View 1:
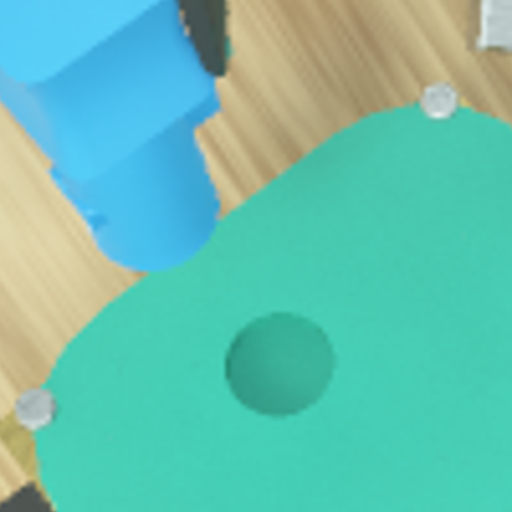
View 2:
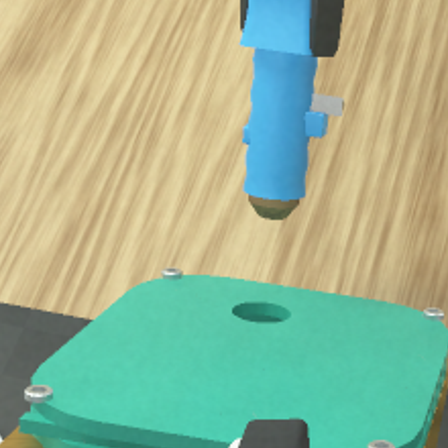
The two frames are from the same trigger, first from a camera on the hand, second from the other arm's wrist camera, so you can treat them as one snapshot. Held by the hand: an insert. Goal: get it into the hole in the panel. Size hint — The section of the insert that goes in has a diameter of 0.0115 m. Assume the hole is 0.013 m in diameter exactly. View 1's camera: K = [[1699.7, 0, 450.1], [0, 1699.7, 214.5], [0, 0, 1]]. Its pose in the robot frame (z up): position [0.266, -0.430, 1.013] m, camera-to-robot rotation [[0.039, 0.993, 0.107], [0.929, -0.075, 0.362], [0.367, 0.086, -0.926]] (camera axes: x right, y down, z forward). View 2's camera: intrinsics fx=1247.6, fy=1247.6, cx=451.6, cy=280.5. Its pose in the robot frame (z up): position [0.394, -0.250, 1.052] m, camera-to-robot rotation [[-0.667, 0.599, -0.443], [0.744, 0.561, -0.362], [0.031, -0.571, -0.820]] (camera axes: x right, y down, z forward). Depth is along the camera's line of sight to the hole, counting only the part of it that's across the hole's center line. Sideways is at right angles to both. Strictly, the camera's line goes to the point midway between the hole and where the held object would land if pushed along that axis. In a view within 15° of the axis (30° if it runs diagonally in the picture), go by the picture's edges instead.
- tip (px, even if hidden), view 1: (163, 232)
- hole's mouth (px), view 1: (279, 363)
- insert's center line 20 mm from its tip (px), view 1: (126, 150)
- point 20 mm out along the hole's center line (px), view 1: (257, 301)
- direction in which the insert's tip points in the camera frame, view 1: [0.04, 0.42, 0.91]
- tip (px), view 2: (272, 215)
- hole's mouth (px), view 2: (261, 312)
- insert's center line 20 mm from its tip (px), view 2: (279, 129)
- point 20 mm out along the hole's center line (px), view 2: (268, 225)
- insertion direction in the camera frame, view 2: [-0.12, 0.94, 0.31]
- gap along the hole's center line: 1.81 cm
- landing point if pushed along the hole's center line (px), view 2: (266, 291)
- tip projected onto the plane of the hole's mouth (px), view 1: (191, 293)

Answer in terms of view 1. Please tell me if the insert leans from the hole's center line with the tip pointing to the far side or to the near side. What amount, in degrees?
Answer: near side, 1°

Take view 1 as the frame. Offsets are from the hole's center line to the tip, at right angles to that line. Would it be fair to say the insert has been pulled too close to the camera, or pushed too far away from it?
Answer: pushed

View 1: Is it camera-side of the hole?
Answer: No.

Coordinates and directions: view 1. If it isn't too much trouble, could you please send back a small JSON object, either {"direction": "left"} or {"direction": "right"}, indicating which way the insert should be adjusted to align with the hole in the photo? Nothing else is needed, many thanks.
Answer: {"direction": "right"}
